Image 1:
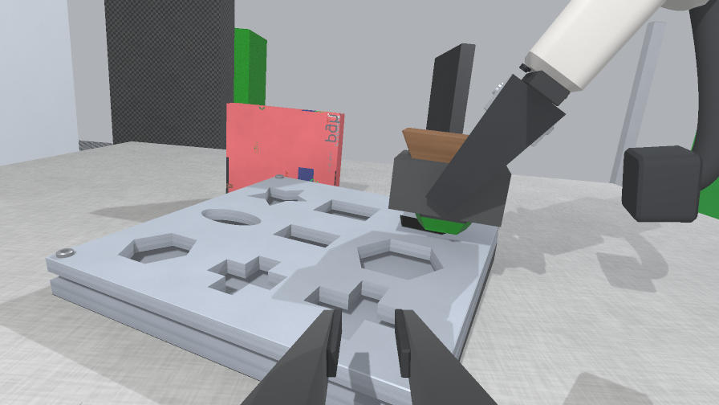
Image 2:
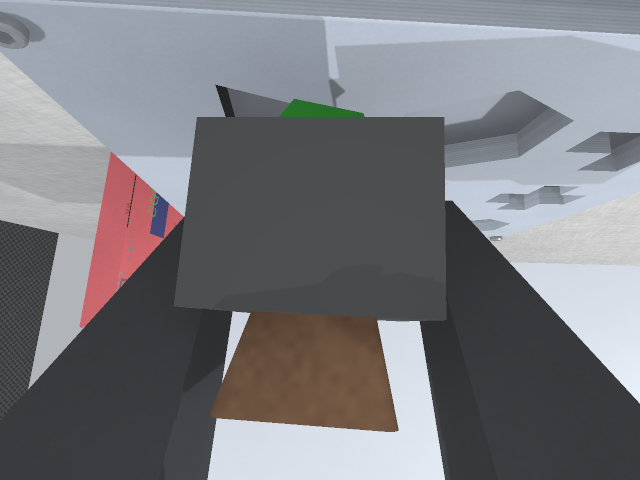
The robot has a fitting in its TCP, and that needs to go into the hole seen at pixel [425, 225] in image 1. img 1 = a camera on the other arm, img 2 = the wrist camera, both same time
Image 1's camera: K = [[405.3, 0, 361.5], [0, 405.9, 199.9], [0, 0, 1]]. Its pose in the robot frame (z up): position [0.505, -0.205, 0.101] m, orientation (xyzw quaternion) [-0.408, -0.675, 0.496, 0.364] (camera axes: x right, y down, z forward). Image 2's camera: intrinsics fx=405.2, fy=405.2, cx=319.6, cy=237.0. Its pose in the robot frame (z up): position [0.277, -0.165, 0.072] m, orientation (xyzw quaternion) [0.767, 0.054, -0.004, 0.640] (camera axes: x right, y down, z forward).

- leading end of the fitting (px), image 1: (441, 228)
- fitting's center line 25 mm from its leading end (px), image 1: (448, 186)
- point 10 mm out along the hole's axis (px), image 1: (427, 210)
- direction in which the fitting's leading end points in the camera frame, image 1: [-0.10, 0.96, 0.27]
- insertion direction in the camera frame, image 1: [-0.06, 0.95, 0.31]
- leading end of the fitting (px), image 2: (333, 132)
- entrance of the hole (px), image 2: (269, 130)
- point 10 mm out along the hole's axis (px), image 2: (268, 169)
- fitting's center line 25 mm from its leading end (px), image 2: (327, 246)
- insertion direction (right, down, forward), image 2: [0.00, -0.98, 0.18]
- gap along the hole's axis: 5.7 mm
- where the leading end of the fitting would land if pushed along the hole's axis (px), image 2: (333, 108)
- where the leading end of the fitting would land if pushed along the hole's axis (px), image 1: (440, 237)

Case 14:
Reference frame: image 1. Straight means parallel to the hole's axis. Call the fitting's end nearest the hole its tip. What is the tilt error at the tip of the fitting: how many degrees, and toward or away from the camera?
3° toward the camera

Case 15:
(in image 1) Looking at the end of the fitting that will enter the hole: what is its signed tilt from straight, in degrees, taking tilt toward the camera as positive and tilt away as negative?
3°

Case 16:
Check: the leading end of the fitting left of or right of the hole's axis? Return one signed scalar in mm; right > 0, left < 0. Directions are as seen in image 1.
9.2

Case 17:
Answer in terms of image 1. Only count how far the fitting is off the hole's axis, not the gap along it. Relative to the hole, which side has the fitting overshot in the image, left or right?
Right

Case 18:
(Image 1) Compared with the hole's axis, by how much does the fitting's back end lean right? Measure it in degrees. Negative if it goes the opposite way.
2

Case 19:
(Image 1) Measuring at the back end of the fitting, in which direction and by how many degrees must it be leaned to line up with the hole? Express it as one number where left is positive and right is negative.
+2°

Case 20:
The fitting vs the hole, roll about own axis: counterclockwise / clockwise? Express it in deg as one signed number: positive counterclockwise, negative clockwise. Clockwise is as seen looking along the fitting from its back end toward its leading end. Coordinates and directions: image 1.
10

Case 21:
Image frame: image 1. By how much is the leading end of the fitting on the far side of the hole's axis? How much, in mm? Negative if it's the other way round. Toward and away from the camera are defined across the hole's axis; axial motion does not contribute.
-16.8

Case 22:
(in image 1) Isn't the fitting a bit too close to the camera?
Yes

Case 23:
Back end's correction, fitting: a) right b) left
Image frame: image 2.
a

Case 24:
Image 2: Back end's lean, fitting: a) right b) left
b
